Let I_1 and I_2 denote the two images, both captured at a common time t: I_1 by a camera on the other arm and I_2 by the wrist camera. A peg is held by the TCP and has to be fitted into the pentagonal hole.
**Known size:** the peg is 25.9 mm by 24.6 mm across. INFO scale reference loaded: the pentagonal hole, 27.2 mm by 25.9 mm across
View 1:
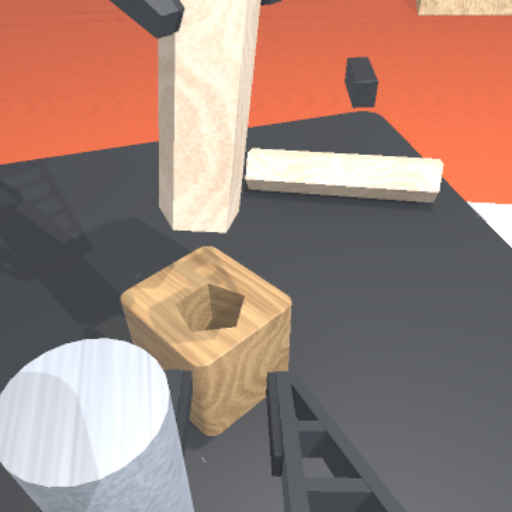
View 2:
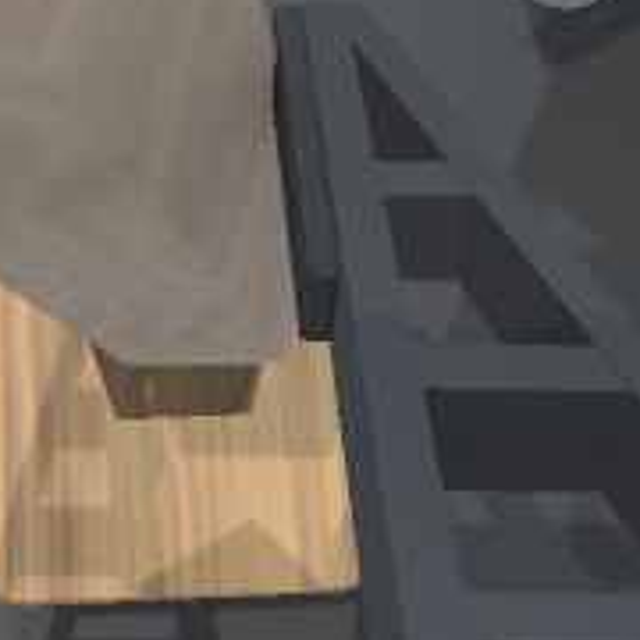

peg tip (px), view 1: (199, 214)
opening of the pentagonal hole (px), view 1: (210, 307)
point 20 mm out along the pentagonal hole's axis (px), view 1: (206, 267)
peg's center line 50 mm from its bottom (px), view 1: (208, 33)
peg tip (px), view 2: (203, 253)
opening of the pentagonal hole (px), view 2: (178, 322)
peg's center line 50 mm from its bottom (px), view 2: (115, 137)
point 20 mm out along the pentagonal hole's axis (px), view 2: (186, 295)
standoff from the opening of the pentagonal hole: 42.3 mm
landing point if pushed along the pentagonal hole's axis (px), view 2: (183, 316)
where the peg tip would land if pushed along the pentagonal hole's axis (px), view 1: (210, 309)

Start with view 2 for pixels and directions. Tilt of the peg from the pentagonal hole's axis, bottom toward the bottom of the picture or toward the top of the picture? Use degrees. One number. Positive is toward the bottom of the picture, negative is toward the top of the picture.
-1

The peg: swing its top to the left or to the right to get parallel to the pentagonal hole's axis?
right

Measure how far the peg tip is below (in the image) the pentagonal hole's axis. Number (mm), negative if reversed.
-0.7

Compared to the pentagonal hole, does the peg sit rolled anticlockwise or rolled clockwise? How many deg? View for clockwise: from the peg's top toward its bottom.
clockwise, 3°

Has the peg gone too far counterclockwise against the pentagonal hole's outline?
No

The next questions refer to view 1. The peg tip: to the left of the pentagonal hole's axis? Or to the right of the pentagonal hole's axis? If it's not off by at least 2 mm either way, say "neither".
neither

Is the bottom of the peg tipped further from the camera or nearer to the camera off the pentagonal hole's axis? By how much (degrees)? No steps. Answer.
nearer, 7°

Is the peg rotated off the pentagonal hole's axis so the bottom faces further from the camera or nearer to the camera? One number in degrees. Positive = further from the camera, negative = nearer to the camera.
-7
